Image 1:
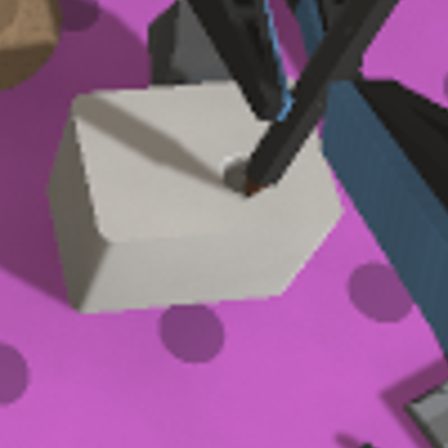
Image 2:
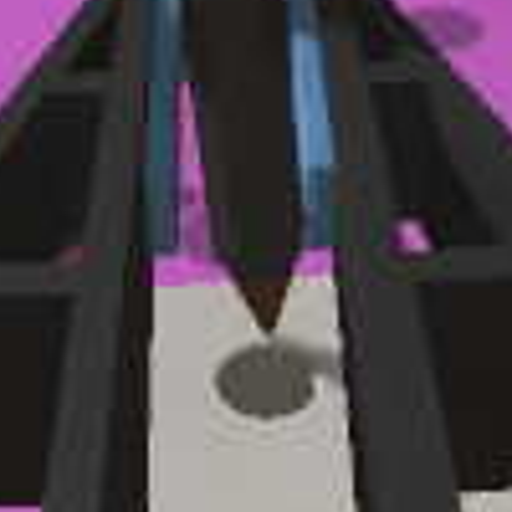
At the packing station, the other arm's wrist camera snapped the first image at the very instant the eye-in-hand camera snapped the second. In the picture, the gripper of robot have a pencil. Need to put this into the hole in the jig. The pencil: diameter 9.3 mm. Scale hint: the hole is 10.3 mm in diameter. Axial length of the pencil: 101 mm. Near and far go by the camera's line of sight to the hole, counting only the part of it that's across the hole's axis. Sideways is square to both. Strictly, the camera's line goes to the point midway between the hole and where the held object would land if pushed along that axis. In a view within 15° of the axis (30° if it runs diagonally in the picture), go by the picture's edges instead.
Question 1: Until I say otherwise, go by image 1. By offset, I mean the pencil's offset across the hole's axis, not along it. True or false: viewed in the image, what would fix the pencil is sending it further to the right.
False
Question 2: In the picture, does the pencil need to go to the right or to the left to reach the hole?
It needs to go to the left.
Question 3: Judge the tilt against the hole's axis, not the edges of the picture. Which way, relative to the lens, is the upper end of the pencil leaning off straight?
Away from the lens
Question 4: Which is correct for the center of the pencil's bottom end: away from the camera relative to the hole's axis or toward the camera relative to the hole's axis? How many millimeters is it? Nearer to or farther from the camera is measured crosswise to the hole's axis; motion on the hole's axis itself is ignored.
toward, 5.4 mm
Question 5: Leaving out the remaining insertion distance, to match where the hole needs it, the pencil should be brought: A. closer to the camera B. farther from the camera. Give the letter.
B
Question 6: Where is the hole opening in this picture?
(241, 174)
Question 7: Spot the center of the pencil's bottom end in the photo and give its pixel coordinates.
(246, 197)
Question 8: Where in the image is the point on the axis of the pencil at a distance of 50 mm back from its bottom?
(322, 78)
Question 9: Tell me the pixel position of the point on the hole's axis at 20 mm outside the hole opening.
(264, 134)
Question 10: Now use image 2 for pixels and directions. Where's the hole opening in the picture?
(268, 379)
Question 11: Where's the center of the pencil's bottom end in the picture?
(268, 333)
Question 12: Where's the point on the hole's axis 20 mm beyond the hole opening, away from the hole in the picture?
(266, 230)
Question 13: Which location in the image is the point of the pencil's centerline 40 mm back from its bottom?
(233, 22)
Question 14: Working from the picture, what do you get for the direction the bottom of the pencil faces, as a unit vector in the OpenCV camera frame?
[0.11, 0.83, 0.55]
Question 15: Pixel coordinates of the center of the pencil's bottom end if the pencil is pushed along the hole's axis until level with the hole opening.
(268, 334)
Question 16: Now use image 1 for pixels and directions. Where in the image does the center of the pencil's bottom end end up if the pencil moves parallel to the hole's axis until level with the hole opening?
(245, 197)
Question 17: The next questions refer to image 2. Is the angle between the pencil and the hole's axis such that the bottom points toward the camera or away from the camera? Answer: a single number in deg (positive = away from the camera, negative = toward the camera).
4
